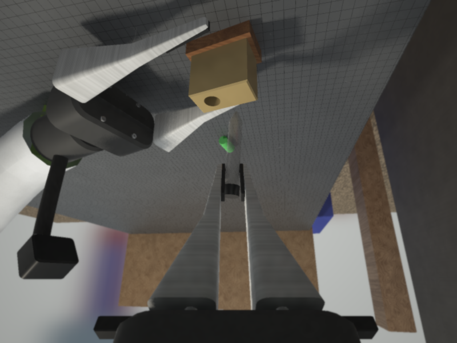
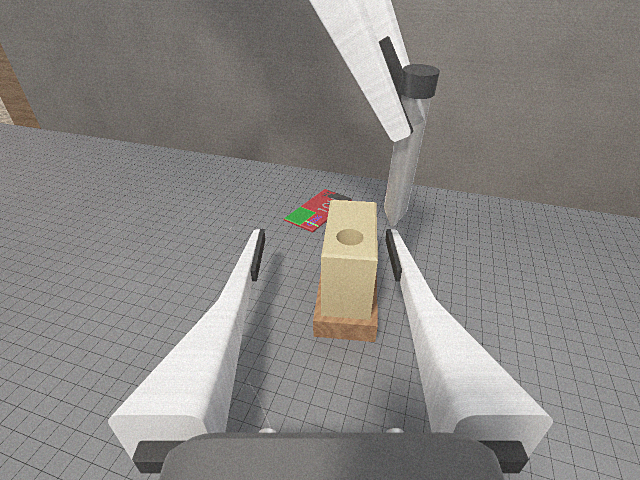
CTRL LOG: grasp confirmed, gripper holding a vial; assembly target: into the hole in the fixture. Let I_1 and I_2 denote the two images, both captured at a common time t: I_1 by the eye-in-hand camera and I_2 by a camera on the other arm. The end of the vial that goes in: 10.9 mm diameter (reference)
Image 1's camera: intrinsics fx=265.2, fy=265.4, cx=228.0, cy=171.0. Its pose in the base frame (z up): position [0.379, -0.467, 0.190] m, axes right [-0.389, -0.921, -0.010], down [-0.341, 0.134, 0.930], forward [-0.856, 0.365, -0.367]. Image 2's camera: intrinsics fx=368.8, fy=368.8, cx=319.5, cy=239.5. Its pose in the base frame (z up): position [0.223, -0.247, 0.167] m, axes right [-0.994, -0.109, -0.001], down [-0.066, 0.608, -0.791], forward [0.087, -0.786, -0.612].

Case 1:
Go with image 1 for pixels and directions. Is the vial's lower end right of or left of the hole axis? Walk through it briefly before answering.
Tip at (236, 112), hole at (212, 101)
Gap along the axis ≈ 0.2 mm
Pushed straight in, it lands at (236, 111)
Its miss has a component of 24.4 px right
Scale that way ≈ 1.23 px/mm
Offset = 24.4 / 1.23 = 19.8 mm
Answer: right
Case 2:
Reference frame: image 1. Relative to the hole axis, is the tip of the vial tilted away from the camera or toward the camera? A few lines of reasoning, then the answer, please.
If it were straight, the vial would be seen about 56° from end-on
It's seen about 59° from end-on
Its rear end leans 59 - 56 = 3° away from the camera, so its tip points toward the camera
Answer: toward
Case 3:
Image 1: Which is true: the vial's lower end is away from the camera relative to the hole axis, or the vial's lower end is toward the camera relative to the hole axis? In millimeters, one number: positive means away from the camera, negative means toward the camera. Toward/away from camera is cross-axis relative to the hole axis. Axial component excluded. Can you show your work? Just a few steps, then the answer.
Image 1: tip at (236, 112), hole at (212, 101)
Image 2: tip at (392, 224), hole at (349, 236)
Let g be the gap along the axis, d the offset away from image 1's camera, and s the offset to the right in image 1
s ≈ 19.7 mm
In image 1 it looks 7.5 mm out along the axis: 0.81 g + 0.59 d - 0.03 s = 7.5
In image 2 it looks 20.5 mm across the axis (right is positive): 0.91 d + 0.42 s = 20.5
Solving: g = 0.2 mm, d = 13.4 mm
Answer: 13.4
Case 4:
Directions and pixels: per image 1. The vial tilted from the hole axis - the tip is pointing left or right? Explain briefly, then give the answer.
Tip at (236, 112)
50 mm back along its center line: (232, 168)
If it were straight, that would be at (236, 167)
The difference has a component of 3.8 px left
At about 1.3 px/mm, that's 3.8 / 1.3 = 2.9 mm
Its rear end leans asin(2.9 / 50) = 3° that way, so its tip points right
Answer: right
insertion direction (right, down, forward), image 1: [0.01, -0.93, 0.37]
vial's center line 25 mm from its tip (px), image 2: (400, 181)
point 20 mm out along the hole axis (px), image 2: (352, 200)
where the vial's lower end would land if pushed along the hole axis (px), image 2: (392, 224)
